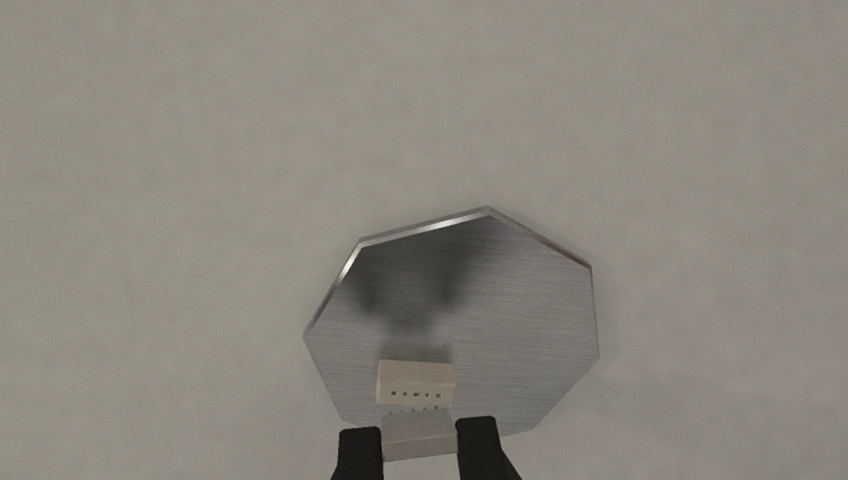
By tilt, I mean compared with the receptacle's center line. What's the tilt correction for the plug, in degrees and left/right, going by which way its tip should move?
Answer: 3° right

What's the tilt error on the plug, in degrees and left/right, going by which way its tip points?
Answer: 3° left

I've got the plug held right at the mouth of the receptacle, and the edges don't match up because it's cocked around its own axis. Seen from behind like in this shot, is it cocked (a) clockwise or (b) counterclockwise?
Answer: b

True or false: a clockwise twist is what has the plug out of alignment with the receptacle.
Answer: False

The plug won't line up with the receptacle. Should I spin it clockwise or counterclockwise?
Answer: Spin it 11° clockwise.

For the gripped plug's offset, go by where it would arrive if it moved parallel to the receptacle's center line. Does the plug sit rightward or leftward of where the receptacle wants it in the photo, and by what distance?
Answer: Leftward, 1 mm

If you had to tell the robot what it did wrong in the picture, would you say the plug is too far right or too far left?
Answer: I'd say it's too far left.

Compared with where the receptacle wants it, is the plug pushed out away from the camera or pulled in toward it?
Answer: Pushed out

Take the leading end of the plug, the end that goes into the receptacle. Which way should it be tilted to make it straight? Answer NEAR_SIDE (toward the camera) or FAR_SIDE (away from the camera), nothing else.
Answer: NEAR_SIDE

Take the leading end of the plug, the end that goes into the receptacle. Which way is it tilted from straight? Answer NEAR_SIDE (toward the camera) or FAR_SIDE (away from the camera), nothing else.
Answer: FAR_SIDE

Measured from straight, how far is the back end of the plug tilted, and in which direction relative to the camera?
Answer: 29°, toward the camera
